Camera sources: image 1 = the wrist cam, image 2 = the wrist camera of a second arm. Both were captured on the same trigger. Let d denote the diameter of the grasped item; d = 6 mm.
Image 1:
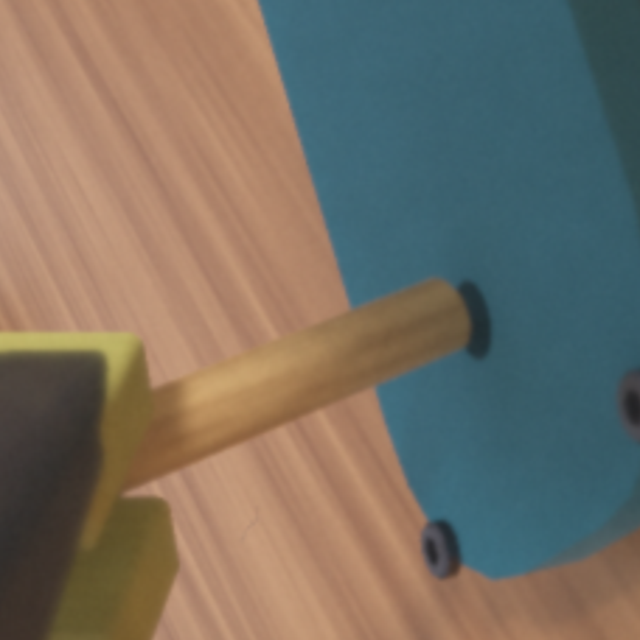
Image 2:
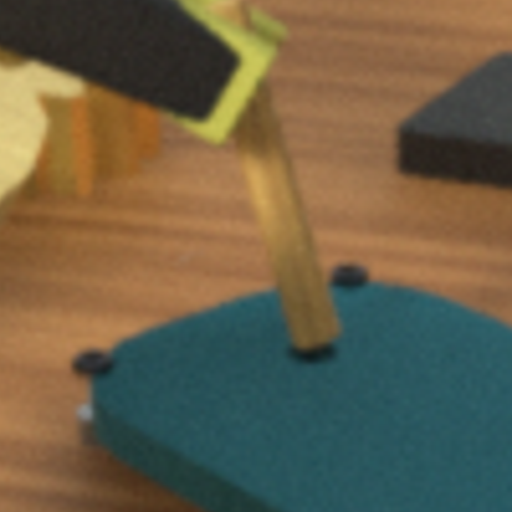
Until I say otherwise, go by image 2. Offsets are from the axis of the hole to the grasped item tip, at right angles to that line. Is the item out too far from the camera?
No

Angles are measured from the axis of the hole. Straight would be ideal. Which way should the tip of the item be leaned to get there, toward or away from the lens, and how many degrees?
Away from the lens, 6°

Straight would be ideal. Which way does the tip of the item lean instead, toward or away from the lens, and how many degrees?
Toward the lens, 6°

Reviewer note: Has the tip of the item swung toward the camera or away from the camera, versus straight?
The tip has swung 6° toward the camera.

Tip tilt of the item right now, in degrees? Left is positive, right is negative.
-13°

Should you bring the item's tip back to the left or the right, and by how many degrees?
The left, 13°

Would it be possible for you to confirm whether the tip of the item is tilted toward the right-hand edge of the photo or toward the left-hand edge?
It is tilted toward the right-hand edge.
